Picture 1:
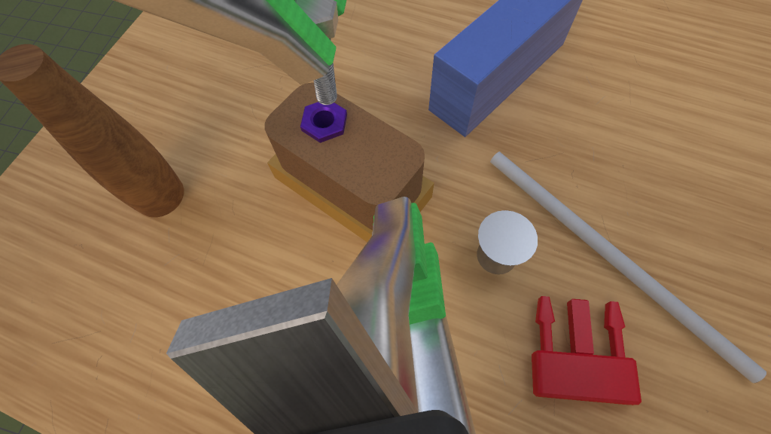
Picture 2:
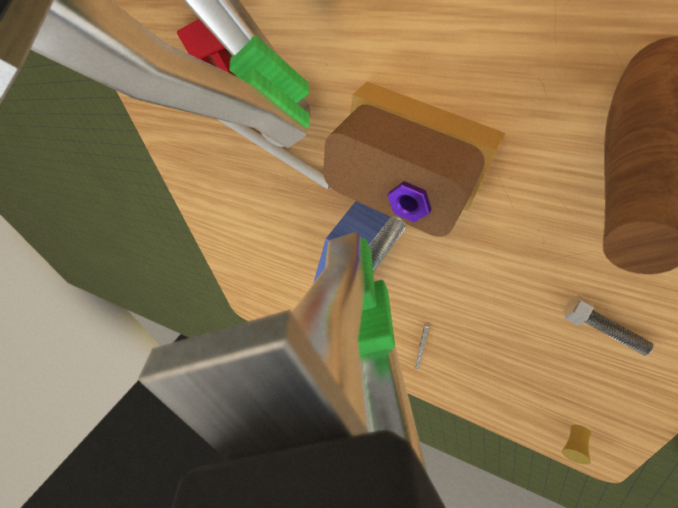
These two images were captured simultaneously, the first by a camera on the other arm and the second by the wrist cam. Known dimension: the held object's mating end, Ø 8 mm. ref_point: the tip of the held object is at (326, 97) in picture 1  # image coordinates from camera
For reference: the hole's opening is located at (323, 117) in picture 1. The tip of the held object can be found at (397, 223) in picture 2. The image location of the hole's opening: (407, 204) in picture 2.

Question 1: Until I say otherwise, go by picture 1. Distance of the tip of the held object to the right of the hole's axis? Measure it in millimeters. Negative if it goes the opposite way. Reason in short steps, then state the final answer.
Tip at (326, 97), hole at (323, 117)
Gap along the axis ≈ 8.3 mm
Pushed straight in, it lands at (329, 110)
Its miss has a component of 7.9 px right
Scale that way ≈ 2.52 px/mm
Offset = 7.9 / 2.52 = 3.1 mm
Answer: 3.1

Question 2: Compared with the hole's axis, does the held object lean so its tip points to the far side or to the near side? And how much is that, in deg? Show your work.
If it were straight, the held object would be seen about 40° from end-on
It's seen about 39° from end-on
Its rear end leans 40 - 39 = 1° to the near side, so its tip points to the far side
Answer: 1° to the far side

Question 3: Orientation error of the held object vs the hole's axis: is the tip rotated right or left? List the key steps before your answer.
Tip at (326, 97)
30 mm back along its center line: (318, 36)
If it were straight, that would be at (313, 36)
The difference has a component of 4.5 px right
At about 3.12 px/mm, that's 4.5 / 3.12 = 1.4 mm
Its rear end leans asin(1.4 / 30) = 3° that way, so its tip points left
Answer: left

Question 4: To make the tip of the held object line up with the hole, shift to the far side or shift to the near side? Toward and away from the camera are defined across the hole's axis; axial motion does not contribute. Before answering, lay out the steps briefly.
Picture 1: tip at (326, 97), hole at (323, 117)
Picture 2: tip at (397, 223), hole at (407, 204)
Let g be the gap along the axis, d the offset away from picture 1's camera, and s the offset to the right in picture 1
s ≈ 3.1 mm
In picture 1 it looks 7.1 mm out along the axis: 0.61 g + 0.79 d - 0.01 s = 7.1
In picture 2 it looks 0.9 mm across the axis (right is positive): 0.89 d - 0.45 s = 0.9
Solving: g = 8.4 mm, d = 2.6 mm
Answer: near side
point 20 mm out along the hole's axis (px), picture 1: (314, 83)
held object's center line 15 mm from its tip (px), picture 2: (380, 246)
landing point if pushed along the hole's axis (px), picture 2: (405, 211)
